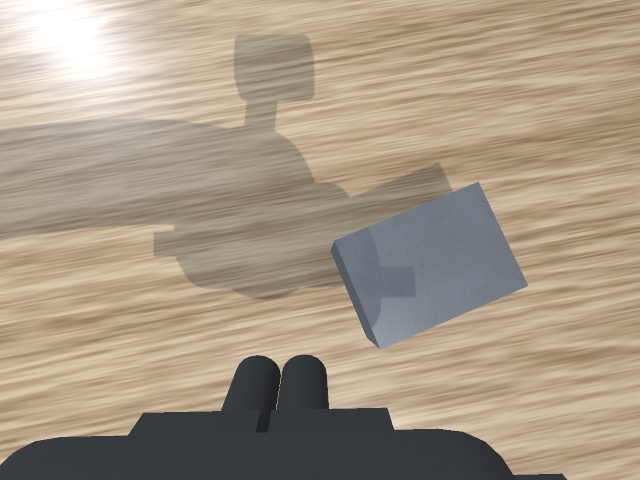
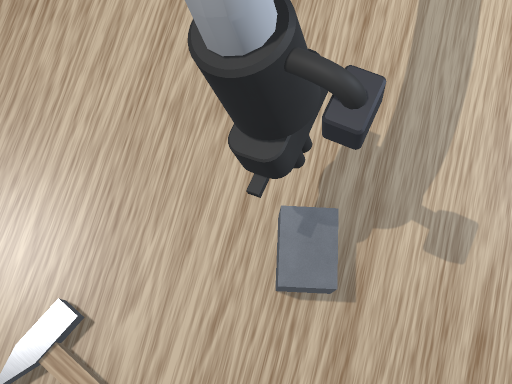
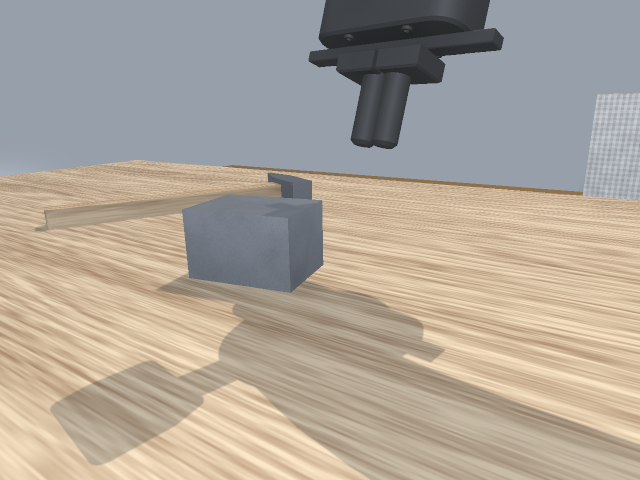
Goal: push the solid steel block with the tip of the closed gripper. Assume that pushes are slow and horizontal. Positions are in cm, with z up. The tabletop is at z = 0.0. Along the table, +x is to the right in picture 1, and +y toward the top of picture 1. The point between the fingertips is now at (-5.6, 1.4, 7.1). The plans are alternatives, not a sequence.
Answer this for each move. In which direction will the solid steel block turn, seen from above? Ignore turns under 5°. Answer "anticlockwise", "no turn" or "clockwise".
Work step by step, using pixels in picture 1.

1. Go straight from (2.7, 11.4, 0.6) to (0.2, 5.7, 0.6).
Center of mass: (417, 266)
Path: (463, 136) to (416, 250)
The line of the push goes through the center of mass.
The fingertip meets that side 46° from head-on, so it slides along it, and the force ends up left of the center of mass.
That turns it clockwise.
Answer: clockwise

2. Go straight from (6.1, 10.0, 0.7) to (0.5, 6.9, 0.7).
Center of mass: (417, 266)
Path: (532, 163) to (422, 224)
Looking along the push, its line passes 1.5 cm right of the center of mass.
Pushing on the right turns it counterclockwise.
Answer: anticlockwise

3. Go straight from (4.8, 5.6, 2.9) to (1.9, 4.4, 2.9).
Center of mass: (417, 266)
Path: (539, 247) to (472, 275)
Looking along the push, its line passes 1.2 cm left of the center of mass.
Pushing on the left turns it clockwise.
Answer: clockwise

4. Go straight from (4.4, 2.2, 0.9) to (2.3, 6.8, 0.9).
Center of mass: (417, 266)
Path: (511, 324) to (460, 226)
Looking along the push, its line passes 3.0 cm right of the center of mass.
Pushing on the right turns it counterclockwise.
Answer: anticlockwise

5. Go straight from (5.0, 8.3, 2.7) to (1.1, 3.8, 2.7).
Center of mass: (417, 266)
Path: (536, 185) to (451, 289)
Looking along the push, its line passes 1.6 cm left of the center of mass.
Pushing on the left turns it clockwise.
Answer: clockwise
